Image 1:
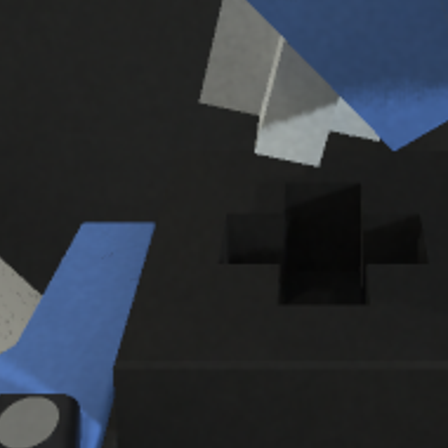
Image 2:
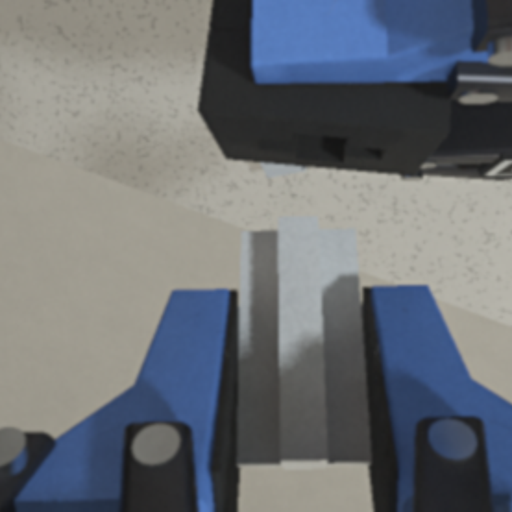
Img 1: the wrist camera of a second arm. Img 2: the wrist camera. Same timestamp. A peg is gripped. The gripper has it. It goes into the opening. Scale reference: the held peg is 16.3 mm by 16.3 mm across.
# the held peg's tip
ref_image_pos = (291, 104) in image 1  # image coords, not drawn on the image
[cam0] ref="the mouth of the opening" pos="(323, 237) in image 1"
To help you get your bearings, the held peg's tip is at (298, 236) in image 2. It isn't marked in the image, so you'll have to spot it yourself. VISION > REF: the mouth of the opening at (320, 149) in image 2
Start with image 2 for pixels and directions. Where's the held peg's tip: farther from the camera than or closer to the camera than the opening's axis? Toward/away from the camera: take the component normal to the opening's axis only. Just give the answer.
farther
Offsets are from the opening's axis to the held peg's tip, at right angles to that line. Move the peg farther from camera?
No
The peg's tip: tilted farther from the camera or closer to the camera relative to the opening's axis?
farther
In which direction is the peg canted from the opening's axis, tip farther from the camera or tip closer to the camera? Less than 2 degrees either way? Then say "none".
farther
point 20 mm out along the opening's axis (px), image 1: (323, 36)
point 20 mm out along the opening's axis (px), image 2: (308, 291)
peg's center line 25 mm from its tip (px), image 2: (303, 427)
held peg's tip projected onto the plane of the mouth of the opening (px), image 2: (305, 152)
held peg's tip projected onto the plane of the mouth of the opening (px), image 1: (292, 224)
